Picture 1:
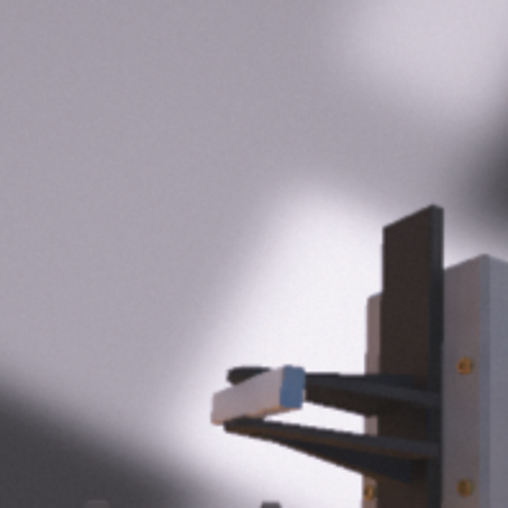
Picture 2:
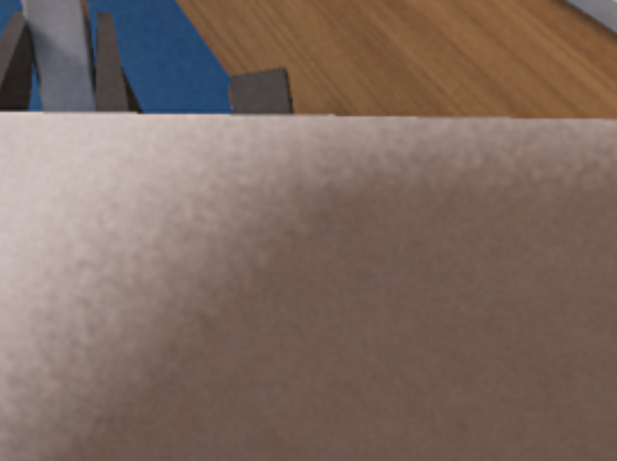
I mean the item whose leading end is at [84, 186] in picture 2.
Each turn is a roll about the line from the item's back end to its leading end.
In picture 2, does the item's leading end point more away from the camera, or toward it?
away
